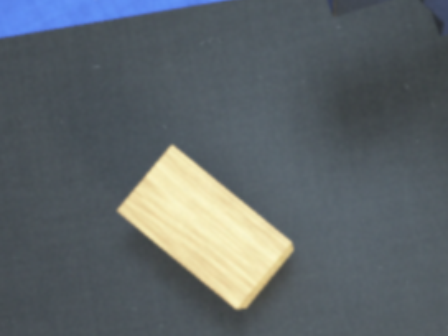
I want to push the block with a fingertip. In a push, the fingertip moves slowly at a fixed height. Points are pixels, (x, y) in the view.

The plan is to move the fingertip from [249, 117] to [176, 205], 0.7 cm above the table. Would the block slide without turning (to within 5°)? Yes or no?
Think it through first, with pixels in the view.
In the view, it goes mostly down.
The center of mass is at [211, 231]. Projected to the push's height, it's at [216, 234].
The push's line passes left of the center of mass.
Pushing down, left of the center of mass, turns it counterclockwise.
Answer: No
